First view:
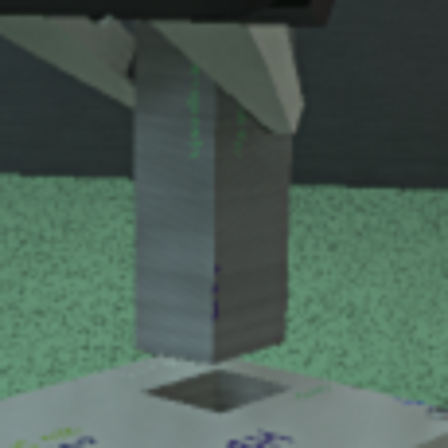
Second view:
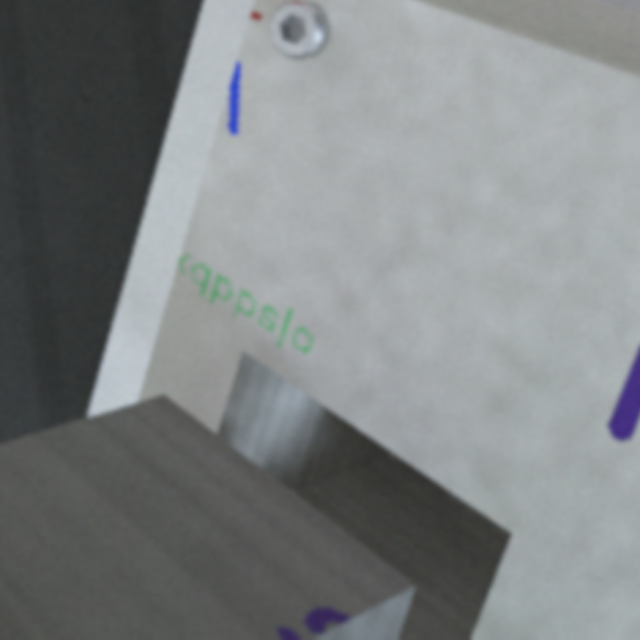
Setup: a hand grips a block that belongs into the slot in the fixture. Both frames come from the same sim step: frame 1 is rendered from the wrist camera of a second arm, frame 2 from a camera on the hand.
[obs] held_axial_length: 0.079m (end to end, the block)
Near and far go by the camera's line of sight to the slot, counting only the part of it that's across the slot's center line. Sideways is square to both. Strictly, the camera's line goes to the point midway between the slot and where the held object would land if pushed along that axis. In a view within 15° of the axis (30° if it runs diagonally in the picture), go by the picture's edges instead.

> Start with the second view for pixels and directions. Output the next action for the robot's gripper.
Tilt the block's back end 2° towards the camera, pivoting on its leading end. Shift the block 0.8 mm up in the image and 3.5 mm towards the camera. Then push it straight in.
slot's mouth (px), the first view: (219, 390)
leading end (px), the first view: (211, 347)
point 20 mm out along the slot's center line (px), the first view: (224, 284)
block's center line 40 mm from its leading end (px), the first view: (214, 129)
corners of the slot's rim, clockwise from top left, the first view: (139, 392), (217, 368), (296, 387), (220, 413)
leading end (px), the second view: (251, 572)
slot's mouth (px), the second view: (330, 529)
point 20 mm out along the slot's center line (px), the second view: (171, 589)
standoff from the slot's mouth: 7.3 mm
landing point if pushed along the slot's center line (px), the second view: (305, 550)
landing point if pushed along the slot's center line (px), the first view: (209, 385)
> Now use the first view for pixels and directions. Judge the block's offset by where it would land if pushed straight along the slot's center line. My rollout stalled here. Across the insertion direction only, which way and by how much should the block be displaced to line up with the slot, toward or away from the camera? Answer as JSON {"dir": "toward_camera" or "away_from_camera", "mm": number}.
{"dir": "toward_camera", "mm": 3.0}
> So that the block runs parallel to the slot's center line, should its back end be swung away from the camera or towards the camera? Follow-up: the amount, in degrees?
towards, 1°
